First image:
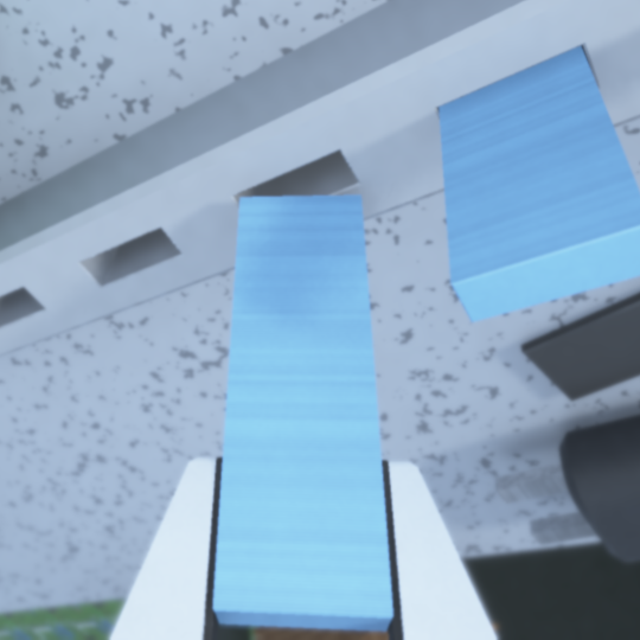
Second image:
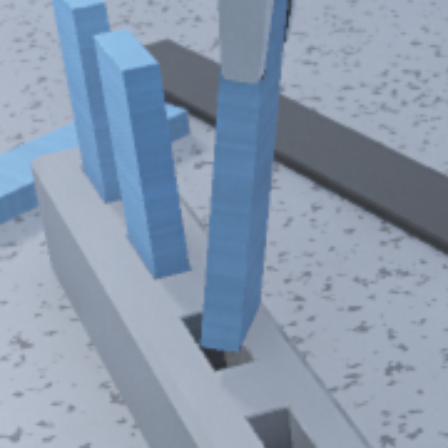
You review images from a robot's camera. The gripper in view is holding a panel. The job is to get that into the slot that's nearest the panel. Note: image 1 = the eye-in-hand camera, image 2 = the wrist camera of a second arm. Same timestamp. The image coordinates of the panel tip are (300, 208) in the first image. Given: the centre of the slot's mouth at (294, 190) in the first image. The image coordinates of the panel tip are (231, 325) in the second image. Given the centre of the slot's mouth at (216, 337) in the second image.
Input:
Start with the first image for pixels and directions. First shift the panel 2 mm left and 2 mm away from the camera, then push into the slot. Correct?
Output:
Not yet. That move goes the wrong way. Swing the panel's back end 7.4° left and 9.1° toward the camera, pivoting on its tip. Roll it 29.1° counterclockwise, as seen from its back end. Shift the panel 2 mm left and 2 mm toward the camera. Then guide it straight in.
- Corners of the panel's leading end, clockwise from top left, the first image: (239, 196), (361, 194), (359, 221), (242, 222)
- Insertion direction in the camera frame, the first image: [0.18, -0.68, 0.71]
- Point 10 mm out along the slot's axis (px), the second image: (209, 284)
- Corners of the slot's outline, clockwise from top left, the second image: (180, 316), (218, 307), (255, 359), (215, 370)
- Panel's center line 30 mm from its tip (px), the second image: (245, 151)
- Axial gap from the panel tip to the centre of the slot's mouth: 2 mm
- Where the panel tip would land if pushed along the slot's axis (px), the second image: (232, 334)
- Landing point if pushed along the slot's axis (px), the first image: (301, 203)
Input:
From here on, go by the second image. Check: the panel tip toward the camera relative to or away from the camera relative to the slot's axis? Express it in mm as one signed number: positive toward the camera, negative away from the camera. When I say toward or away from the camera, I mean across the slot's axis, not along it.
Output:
0
